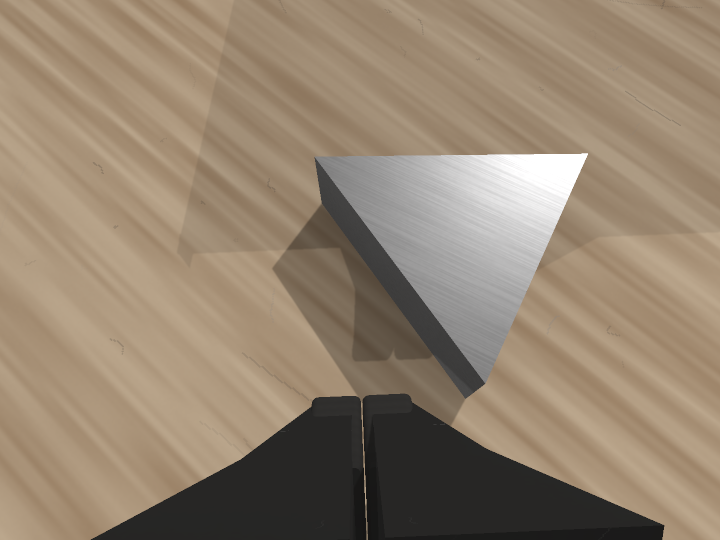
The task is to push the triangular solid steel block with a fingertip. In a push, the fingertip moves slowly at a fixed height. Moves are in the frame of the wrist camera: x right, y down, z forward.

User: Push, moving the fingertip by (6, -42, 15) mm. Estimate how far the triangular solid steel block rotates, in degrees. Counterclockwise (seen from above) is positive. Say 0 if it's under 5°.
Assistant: -20
